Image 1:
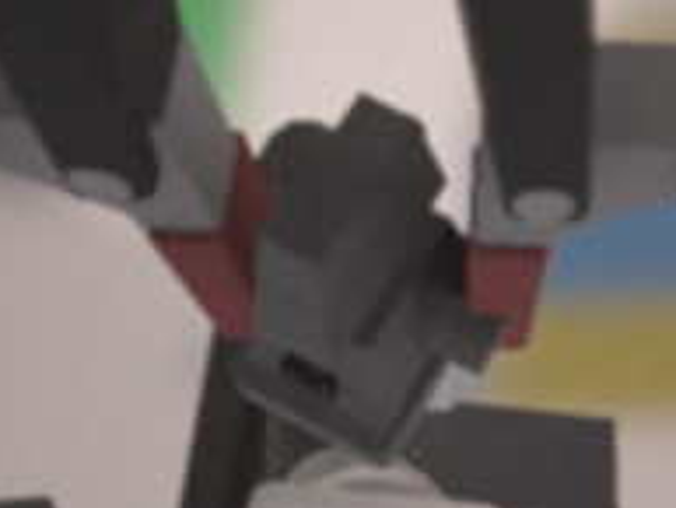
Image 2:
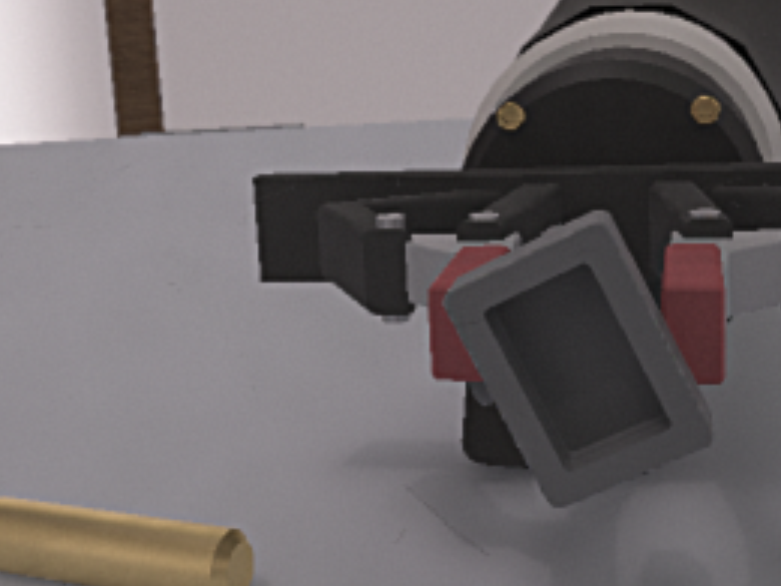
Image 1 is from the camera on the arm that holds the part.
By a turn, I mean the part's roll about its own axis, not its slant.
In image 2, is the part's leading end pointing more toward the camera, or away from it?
Toward
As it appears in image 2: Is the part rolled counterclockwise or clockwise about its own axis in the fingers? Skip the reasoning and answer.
Counterclockwise
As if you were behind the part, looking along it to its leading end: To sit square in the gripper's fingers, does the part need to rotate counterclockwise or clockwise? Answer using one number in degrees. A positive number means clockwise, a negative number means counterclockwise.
-26
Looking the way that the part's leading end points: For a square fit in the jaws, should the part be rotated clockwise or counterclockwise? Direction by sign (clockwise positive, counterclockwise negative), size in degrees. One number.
-26
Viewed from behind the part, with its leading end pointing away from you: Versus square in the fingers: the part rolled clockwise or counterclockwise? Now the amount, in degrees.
26° clockwise
